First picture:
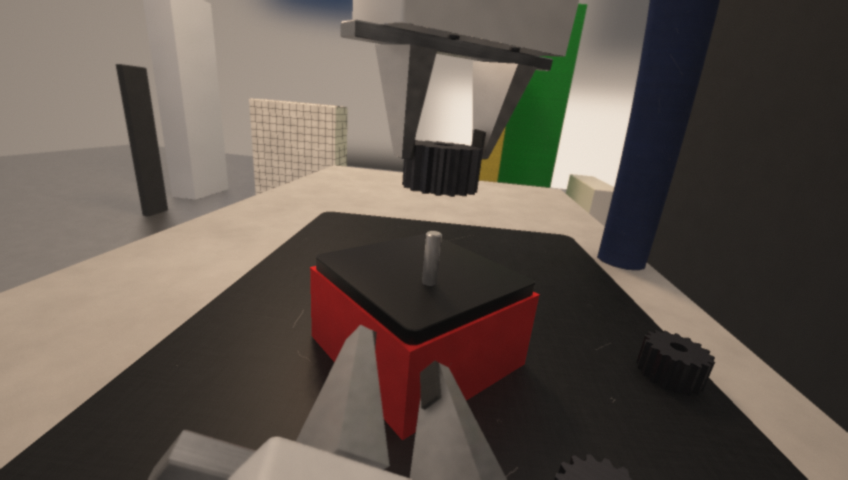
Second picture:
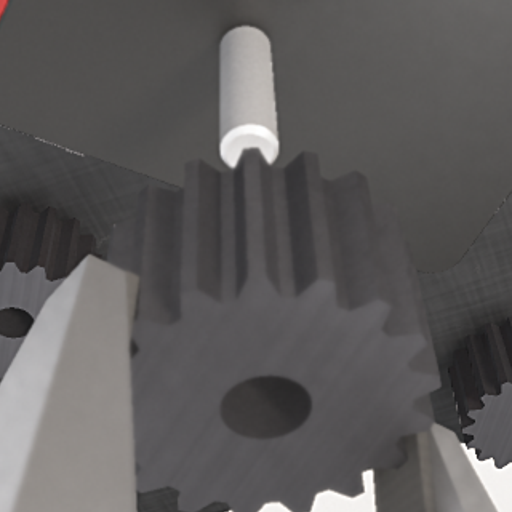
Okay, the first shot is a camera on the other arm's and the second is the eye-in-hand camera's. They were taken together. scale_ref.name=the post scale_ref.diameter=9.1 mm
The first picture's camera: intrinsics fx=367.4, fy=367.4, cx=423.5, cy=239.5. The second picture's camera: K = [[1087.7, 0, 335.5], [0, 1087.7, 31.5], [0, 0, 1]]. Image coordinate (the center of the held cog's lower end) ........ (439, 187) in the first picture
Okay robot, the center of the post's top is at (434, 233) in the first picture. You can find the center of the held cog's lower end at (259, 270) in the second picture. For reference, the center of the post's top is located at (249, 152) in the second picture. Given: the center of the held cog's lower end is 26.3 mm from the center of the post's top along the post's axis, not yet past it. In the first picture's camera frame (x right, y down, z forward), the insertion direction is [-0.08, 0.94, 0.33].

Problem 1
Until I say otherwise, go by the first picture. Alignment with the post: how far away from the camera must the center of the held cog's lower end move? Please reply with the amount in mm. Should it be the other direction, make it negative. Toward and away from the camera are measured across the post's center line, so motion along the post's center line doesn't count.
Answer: -0.4
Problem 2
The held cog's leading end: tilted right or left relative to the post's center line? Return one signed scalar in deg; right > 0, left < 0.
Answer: 0
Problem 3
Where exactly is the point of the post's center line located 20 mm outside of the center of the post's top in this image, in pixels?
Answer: (437, 199)
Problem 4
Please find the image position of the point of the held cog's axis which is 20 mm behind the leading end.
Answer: (443, 151)
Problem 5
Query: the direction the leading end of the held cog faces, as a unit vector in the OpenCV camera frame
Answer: [-0.09, 0.94, 0.33]
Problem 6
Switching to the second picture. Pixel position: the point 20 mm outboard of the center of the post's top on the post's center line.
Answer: (253, 237)
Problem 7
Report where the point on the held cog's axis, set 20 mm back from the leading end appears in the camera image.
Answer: (265, 386)
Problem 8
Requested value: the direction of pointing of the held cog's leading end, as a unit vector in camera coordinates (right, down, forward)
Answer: [-0.10, -0.51, 0.86]
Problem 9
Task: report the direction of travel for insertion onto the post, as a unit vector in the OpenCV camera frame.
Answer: [-0.09, -0.51, 0.86]
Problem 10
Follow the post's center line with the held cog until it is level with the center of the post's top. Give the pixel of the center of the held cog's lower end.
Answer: (253, 154)
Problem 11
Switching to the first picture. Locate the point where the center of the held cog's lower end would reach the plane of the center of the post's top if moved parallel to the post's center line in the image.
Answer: (435, 232)
